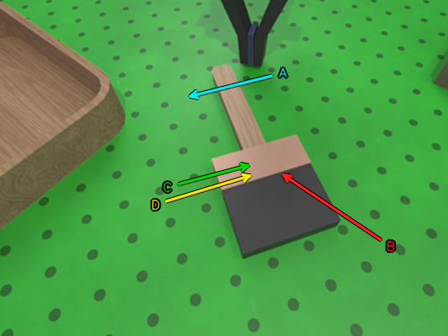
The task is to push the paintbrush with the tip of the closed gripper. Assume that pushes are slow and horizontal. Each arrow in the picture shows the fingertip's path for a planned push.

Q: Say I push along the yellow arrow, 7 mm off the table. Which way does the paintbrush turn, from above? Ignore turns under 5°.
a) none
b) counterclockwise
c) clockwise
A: b

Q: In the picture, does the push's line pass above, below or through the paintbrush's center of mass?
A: Below it

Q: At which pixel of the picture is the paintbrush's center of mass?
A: (258, 161)

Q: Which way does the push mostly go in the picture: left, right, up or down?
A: right

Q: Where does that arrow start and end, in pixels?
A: From (166, 201) to (249, 175)
